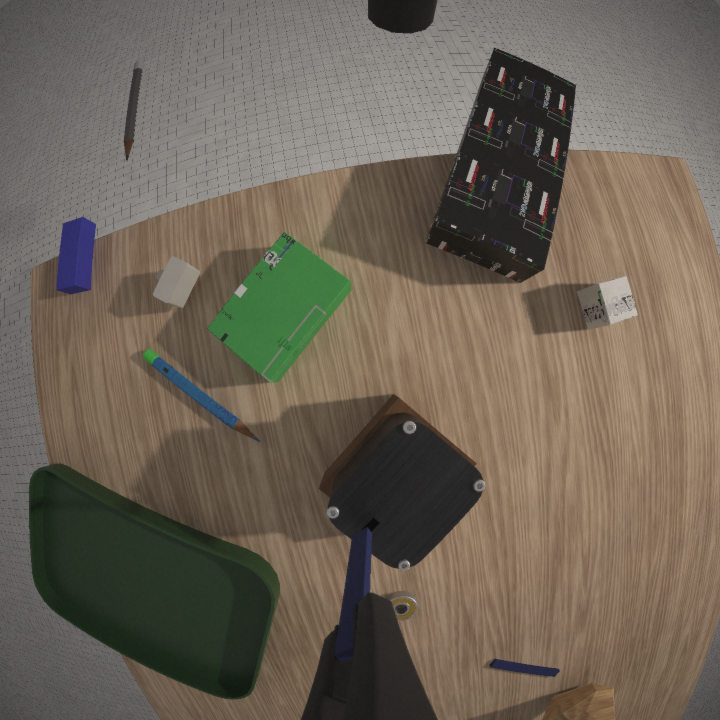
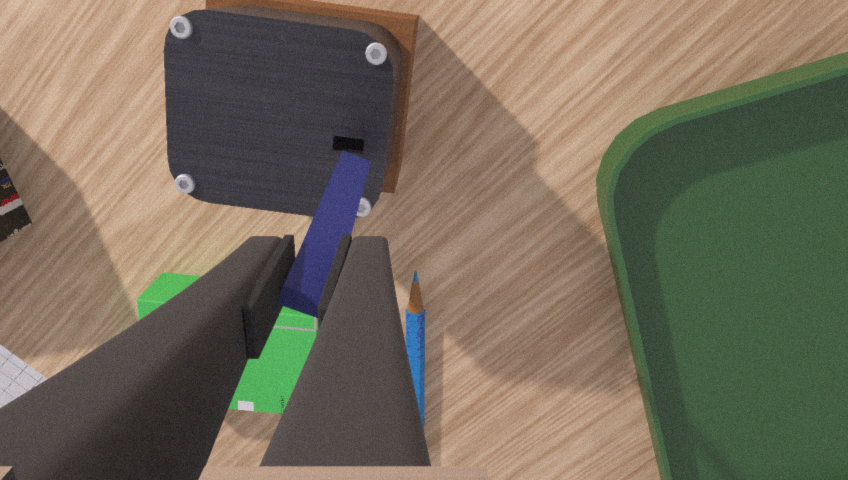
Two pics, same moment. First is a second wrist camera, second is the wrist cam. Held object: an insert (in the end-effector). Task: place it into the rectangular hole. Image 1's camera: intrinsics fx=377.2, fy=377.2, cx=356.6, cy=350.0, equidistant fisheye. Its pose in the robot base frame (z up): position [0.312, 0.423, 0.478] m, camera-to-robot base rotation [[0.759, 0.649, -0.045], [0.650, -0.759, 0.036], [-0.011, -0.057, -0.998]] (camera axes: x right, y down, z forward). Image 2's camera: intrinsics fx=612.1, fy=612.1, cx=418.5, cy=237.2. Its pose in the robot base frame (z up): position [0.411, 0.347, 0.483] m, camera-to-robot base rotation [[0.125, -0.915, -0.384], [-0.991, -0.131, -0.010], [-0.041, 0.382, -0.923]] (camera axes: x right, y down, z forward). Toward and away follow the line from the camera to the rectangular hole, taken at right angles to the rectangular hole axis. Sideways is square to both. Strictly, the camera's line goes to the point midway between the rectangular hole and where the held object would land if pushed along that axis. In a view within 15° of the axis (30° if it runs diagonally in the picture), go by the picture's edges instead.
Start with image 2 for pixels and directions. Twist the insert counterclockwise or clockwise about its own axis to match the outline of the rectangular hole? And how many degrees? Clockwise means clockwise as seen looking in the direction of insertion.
Counterclockwise, 15°
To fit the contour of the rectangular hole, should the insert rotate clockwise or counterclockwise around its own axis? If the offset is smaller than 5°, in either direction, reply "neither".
Counterclockwise
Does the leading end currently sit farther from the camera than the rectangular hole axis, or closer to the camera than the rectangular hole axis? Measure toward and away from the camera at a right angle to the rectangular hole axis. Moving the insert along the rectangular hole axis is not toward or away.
Farther
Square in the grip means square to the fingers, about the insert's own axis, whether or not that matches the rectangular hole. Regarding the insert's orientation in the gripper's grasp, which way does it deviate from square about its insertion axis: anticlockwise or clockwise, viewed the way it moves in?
Clockwise
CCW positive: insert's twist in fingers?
-22°
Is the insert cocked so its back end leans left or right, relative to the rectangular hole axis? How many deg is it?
Right, 2°
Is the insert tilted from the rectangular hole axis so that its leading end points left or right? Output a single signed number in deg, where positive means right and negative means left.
-2
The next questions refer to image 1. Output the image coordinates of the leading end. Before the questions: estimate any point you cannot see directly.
(361, 534)
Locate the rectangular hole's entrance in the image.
(370, 526)
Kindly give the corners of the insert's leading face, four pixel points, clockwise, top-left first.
(352, 536), (367, 527), (371, 533), (356, 541)
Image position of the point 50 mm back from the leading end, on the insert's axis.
(356, 594)
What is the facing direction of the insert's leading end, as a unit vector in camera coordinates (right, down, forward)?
[0.05, 0.04, 1.00]
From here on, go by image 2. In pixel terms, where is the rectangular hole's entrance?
(348, 144)
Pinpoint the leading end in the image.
(354, 161)
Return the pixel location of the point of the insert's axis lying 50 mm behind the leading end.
(330, 230)
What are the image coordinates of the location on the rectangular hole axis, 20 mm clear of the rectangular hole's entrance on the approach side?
(337, 163)
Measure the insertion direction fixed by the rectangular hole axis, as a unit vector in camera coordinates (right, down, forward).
[0.04, -0.38, 0.92]
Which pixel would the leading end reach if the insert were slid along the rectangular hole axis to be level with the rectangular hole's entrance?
(358, 154)
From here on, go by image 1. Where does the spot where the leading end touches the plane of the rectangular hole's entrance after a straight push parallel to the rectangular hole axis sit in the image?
(361, 528)
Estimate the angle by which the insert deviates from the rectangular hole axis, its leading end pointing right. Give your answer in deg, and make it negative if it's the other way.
2
